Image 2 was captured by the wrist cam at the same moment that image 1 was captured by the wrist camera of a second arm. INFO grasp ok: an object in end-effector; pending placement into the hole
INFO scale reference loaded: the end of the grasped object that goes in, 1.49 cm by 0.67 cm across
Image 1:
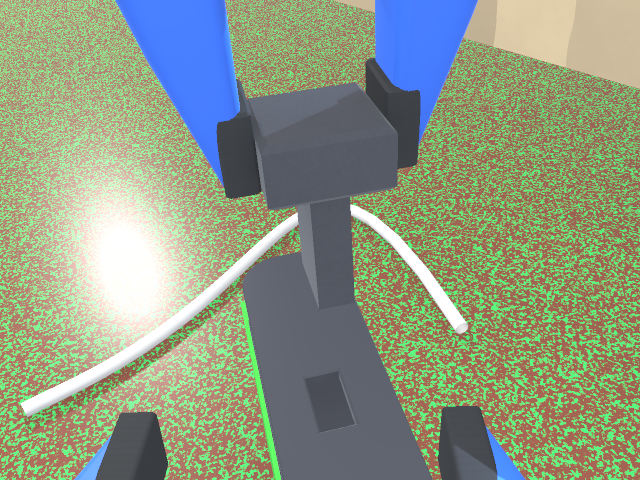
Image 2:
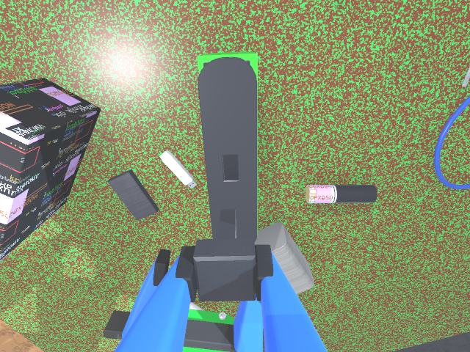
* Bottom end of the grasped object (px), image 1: [327, 281]
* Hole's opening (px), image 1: [329, 399]
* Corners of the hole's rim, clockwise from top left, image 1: [304, 377], [338, 369], [356, 422], [320, 431]
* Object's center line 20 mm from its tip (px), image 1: [320, 191]
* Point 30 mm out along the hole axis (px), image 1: [321, 307]
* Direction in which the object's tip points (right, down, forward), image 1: [0.07, 0.82, 0.57]
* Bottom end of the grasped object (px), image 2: [228, 223]
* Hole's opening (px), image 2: [230, 168]
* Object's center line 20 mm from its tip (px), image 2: [227, 252]
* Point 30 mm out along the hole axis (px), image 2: [228, 193]
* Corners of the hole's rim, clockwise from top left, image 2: [222, 155], [237, 154], [238, 180], [224, 180]
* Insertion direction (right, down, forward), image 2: [0.02, -0.44, 0.90]
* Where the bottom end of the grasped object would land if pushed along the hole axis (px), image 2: [231, 180]
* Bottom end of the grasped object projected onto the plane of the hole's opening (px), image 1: [338, 425]

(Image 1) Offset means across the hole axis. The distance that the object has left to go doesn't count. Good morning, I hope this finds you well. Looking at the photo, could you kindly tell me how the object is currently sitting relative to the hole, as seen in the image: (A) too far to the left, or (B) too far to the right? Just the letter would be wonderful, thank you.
B

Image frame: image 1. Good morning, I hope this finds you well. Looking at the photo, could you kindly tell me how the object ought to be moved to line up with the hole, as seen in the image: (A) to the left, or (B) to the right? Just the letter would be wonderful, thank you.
A

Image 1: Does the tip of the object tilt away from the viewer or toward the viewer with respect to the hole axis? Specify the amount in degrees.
1 deg toward

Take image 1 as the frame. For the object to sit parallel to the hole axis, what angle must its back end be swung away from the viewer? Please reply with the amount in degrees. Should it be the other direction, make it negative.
-1

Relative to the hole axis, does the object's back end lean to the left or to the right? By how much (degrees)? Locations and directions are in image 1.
0 deg

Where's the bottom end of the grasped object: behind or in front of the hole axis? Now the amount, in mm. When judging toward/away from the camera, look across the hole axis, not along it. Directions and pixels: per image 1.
8.0 mm in front
